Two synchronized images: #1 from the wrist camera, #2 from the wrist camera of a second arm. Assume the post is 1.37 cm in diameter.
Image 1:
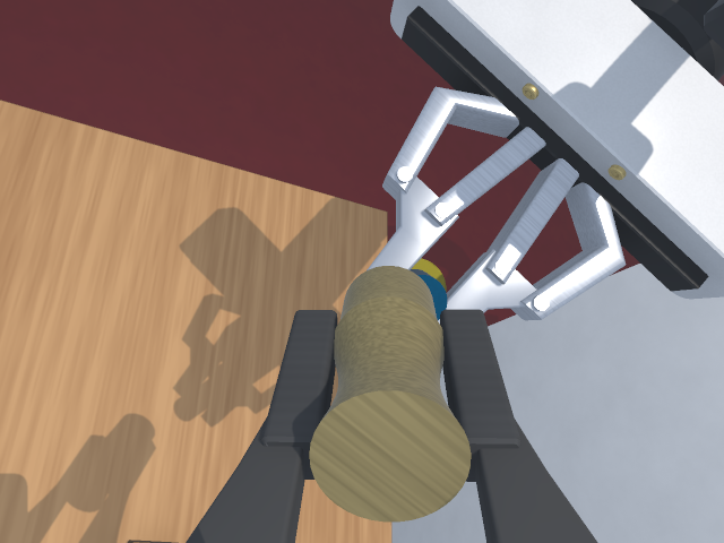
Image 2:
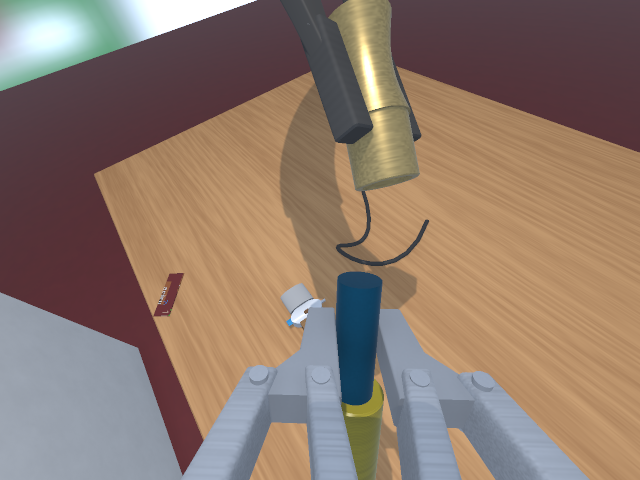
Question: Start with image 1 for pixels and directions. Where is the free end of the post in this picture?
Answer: (420, 300)
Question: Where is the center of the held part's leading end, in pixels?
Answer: (388, 307)
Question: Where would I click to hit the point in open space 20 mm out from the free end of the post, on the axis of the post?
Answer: (425, 309)
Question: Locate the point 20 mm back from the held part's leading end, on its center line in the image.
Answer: (388, 355)
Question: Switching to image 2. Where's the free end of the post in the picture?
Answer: (359, 279)
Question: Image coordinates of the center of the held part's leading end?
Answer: (386, 183)
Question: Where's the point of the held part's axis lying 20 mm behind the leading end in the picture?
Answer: (373, 115)
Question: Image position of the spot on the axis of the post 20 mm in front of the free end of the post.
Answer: (363, 214)
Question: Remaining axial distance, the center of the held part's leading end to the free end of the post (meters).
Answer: 0.029 m
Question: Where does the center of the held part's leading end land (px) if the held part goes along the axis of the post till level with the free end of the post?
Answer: (378, 274)
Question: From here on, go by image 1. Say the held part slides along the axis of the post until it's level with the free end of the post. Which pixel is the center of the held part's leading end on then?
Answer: (389, 295)
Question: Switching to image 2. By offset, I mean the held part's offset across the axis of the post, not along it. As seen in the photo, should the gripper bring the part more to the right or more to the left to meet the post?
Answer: It should bring it more to the left.
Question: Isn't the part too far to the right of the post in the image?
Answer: Yes
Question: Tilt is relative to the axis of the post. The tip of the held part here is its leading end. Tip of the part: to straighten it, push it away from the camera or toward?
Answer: Away
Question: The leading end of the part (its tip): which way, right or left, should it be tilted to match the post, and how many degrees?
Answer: Left, 15°
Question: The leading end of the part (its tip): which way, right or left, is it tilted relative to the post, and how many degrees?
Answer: Right, 15°
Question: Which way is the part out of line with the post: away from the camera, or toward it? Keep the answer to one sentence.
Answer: It is out of line away from the camera.
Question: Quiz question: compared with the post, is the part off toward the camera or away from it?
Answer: Away from it
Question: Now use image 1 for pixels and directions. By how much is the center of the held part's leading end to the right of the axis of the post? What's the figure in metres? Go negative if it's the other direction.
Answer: -0.008
